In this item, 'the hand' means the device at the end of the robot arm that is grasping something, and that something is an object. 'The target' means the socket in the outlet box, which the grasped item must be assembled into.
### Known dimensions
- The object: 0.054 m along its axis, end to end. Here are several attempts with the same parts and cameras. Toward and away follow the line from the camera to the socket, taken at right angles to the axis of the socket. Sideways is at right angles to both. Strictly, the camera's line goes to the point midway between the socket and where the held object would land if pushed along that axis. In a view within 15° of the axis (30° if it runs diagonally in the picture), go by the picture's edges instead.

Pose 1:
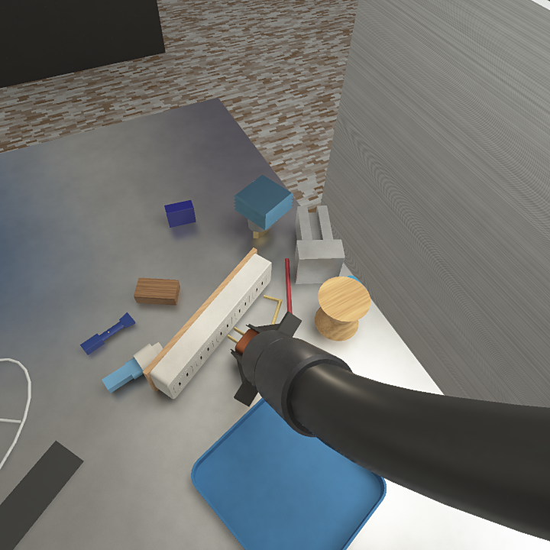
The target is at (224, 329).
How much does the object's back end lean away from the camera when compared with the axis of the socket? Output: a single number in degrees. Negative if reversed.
2
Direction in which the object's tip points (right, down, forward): [-0.83, -0.49, 0.25]

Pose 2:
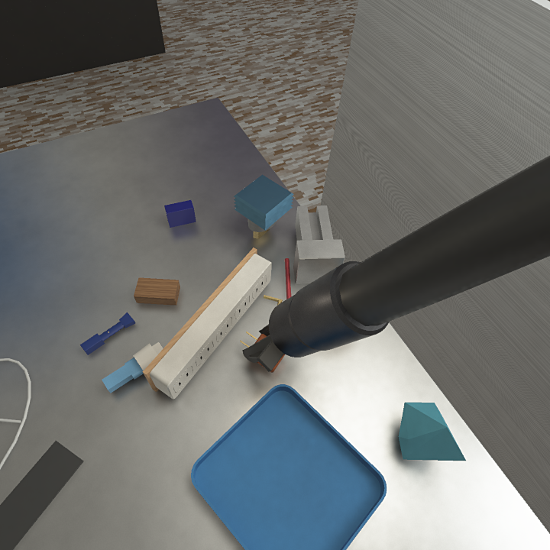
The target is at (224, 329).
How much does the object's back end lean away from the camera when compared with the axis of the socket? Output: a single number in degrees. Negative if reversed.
10
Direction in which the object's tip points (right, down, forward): [-0.83, -0.55, 0.12]

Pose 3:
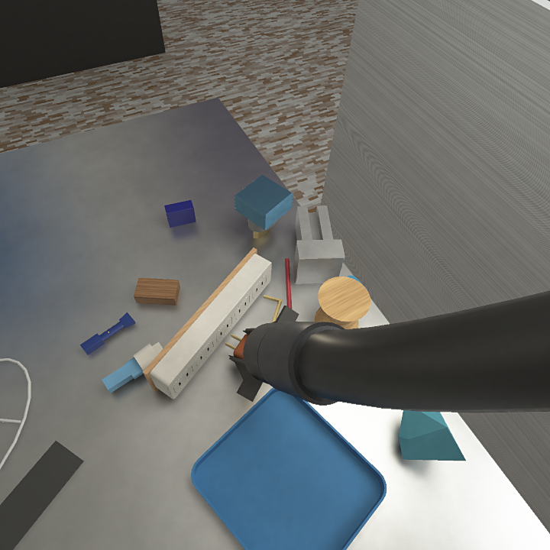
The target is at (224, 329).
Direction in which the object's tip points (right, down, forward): [-0.87, -0.40, 0.28]

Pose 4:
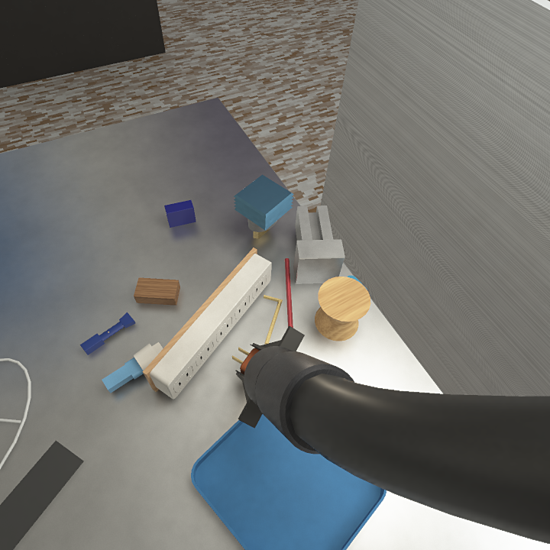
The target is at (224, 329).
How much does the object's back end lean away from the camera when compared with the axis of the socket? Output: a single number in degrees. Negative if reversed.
-3
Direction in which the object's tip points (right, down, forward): [-0.85, -0.42, 0.32]

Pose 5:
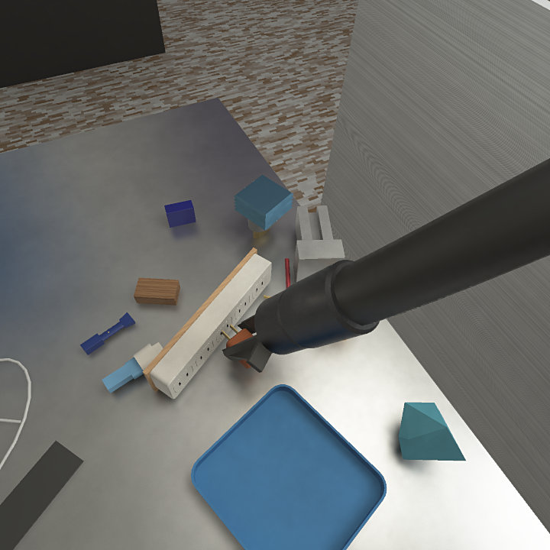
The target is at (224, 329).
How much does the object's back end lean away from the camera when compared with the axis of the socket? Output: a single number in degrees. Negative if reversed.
-4
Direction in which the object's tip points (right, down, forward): [-0.71, -0.61, 0.37]

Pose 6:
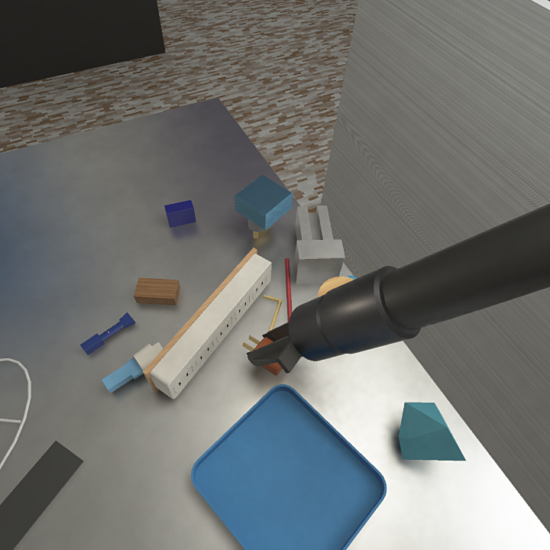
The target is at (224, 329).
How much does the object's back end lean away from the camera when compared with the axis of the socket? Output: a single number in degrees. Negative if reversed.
0
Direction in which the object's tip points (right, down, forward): [-0.84, -0.47, 0.28]

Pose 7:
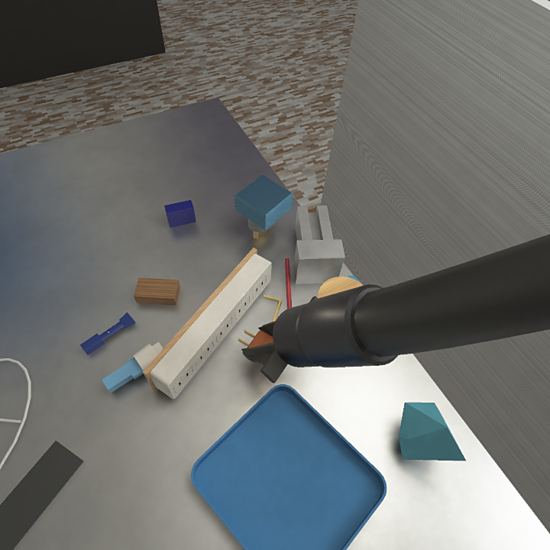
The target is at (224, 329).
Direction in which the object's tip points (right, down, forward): [-0.86, -0.43, 0.28]

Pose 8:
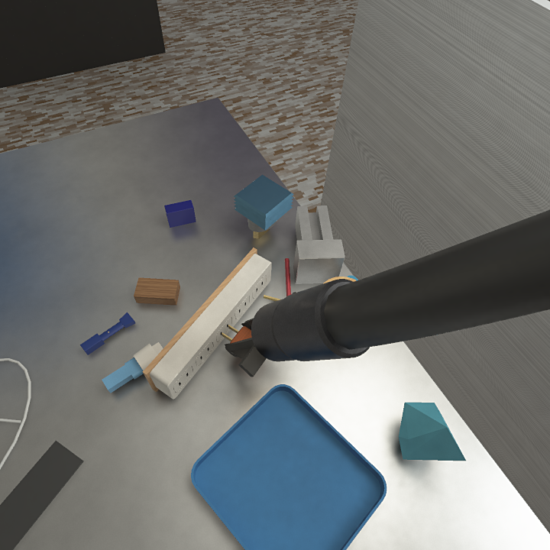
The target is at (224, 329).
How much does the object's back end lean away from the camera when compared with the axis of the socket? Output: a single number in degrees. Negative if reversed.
0
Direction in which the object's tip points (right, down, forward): [-0.84, -0.47, 0.28]
